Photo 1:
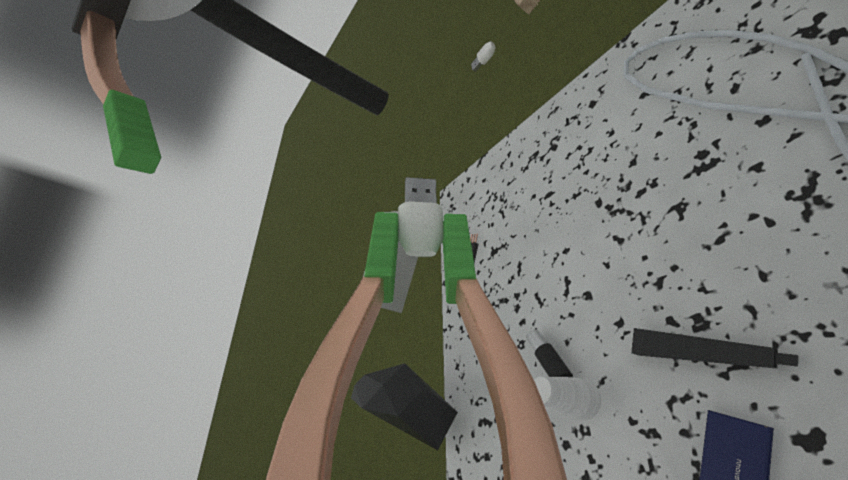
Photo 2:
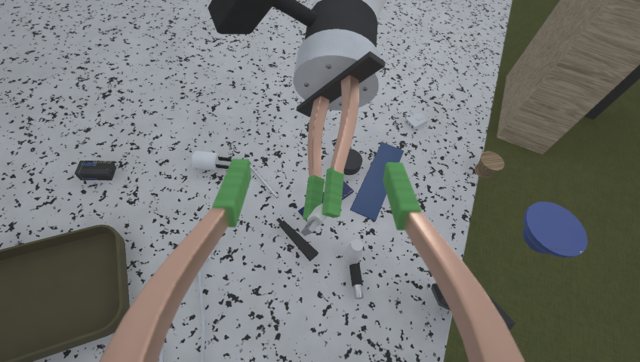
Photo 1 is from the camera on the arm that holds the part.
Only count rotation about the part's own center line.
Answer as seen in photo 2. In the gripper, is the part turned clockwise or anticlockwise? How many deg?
Anticlockwise, 7 degrees

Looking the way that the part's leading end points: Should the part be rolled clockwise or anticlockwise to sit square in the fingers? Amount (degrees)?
Anticlockwise, 7 degrees

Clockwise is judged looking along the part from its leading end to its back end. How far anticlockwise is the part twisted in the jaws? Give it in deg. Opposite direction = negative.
7

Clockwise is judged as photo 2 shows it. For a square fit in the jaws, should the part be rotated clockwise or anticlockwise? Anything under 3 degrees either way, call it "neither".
Clockwise
